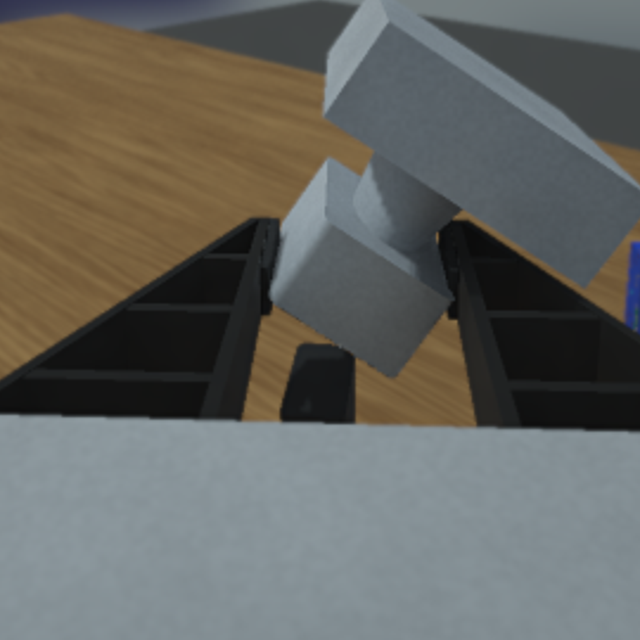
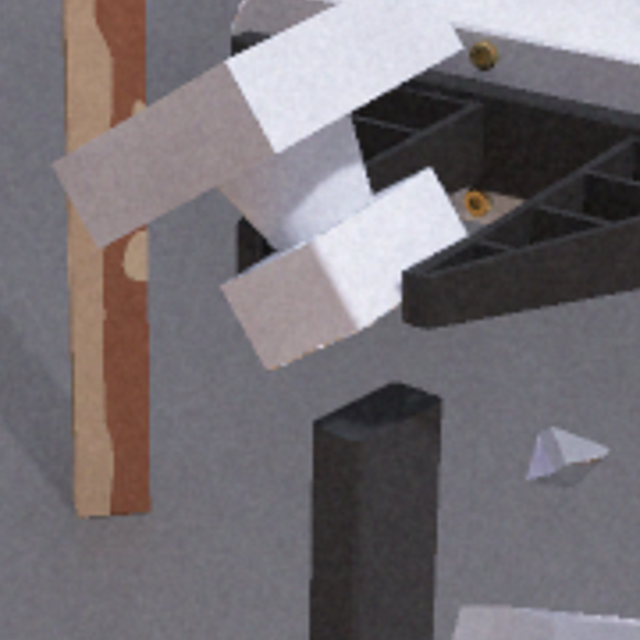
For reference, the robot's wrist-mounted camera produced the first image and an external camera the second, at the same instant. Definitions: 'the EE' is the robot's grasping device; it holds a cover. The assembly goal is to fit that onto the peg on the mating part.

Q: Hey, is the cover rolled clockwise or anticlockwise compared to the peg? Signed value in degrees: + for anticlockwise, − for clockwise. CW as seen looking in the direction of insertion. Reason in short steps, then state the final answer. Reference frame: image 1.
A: Across its bottom, its midline runs from (274, 257) to (389, 330)
Matched to the peg, that would run from (275, 255) to (389, 333)
So it's rolled about 5° anticlockwise
So: +5
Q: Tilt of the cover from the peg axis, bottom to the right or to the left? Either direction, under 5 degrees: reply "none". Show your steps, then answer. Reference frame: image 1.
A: Bottom at (332, 294)
30 mm back along its center line: (451, 129)
If it were straight, that would be at (331, 97)
The difference has a component of 120.6 px to the right
At about 7.16 px/mm, that's 120.6 / 7.16 = 16.8 mm
Its back end leans asin(16.8 / 30) = 34° that way, so its bottom points to the left
So: Left
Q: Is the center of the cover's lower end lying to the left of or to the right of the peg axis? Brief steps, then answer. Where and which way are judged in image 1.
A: Bottom at (332, 294), peg at (319, 378)
Gap along the axis ≈ 14.6 mm
Pushed straight on, it lands at (332, 382)
Its miss has a component of 13.0 px to the right
Scale that way ≈ 6.6 px/mm
Offset = 13.0 / 6.6 = 2.0 mm
So: Right
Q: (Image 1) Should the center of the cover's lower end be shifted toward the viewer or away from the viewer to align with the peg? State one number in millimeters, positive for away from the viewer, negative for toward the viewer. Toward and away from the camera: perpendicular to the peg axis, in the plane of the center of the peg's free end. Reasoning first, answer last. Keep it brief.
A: Image 1: bottom at (332, 294), peg at (319, 378)
Image 2: bottom at (373, 310), peg at (378, 411)
Let g be the gap along the axis, d the offset away from image 1's camera, and s the offset to the right in image 1
s ≈ 2.0 mm
In image 1 it looks 11.7 mm out along the axis: 0.84 g + 0.54 d = 11.7
In image 2 it looks 14.0 mm out along the axis: 0.9 g - 0.37 d + 0.22 s = 14.0
Solving: g = 14.6 mm, d = -1.1 mm
So: +1.1
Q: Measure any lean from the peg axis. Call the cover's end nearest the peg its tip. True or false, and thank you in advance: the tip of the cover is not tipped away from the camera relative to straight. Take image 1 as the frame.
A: True
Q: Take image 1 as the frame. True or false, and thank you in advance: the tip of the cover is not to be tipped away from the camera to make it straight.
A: False
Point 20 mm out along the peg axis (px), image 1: (318, 257)
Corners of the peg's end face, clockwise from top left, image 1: (298, 342), (356, 345), (344, 419), (278, 414)
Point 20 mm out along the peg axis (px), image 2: (382, 280)
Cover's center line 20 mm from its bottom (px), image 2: (304, 185)
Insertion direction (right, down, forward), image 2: [-0.01, 0.94, 0.35]
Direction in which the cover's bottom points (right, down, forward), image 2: [0.48, 0.88, 0.03]
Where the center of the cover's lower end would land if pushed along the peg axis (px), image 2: (370, 405)
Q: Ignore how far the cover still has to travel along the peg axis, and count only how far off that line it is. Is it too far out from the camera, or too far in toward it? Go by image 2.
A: Too far out from the camera, 1.9 mm.
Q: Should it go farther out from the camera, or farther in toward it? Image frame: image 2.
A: Farther in toward the camera, 1.9 mm.
